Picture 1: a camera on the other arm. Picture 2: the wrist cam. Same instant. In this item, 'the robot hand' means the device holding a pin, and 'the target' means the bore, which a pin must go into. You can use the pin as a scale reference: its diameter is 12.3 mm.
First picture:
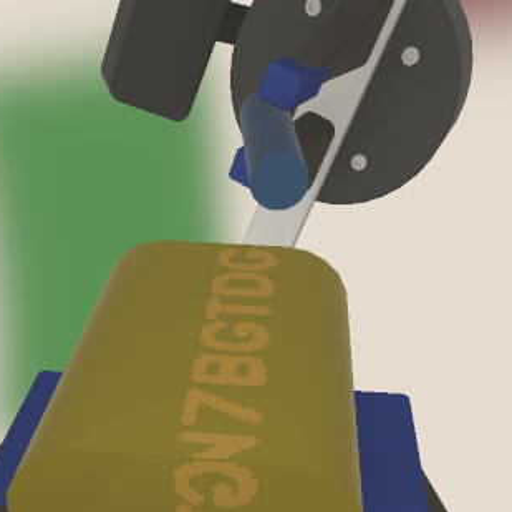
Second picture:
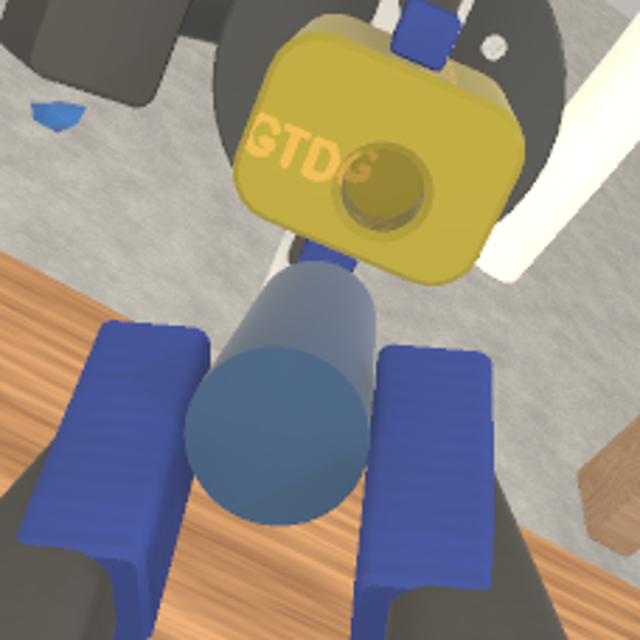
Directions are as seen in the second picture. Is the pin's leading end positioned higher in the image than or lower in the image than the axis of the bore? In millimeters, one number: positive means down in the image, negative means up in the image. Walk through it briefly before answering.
Tip at (314, 322), bore at (382, 192)
Gap along the axis ≈ 63.4 mm
Pushed straight in, it lands at (350, 186)
Its miss has a component of 5.7 px up in the image
Scale that way ≈ 6.6 px/mm
Offset = 5.7 / 6.6 = 0.9 mm
Final answer: -0.9

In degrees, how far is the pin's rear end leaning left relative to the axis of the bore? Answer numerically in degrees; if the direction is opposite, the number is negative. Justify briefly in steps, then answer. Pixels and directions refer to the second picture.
Tip at (314, 322)
30 mm back along its center line: (289, 399)
If it were straight, that would be at (281, 450)
The difference has a component of 8.2 px right
At about 13.34 px/mm, that's 8.2 / 13.34 = 0.6 mm
Its rear end leans asin(0.6 / 30) = 1° that way, so its tip points left
Final answer: -1

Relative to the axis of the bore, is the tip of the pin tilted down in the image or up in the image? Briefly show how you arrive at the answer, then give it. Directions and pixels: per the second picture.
Tip at (314, 322)
30 mm back along its center line: (289, 399)
If it were straight, that would be at (281, 450)
The difference has a component of 50.2 px up in the image
At about 12.27 px/mm, that's 50.2 / 12.27 = 4.1 mm
Its rear end leans asin(4.1 / 30) = 8° that way, so its tip points down in the image
Final answer: down

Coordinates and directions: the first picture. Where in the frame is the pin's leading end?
(279, 182)

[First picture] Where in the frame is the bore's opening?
(252, 393)

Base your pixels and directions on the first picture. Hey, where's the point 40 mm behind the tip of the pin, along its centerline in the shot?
(264, 115)

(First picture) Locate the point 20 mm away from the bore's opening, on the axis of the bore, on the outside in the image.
(260, 315)

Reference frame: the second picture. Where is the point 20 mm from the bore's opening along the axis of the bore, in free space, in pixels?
(377, 225)

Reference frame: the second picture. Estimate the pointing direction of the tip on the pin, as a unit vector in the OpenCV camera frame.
[0.08, -0.23, 0.97]

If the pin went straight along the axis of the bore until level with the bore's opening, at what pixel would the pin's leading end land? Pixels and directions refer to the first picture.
(260, 365)
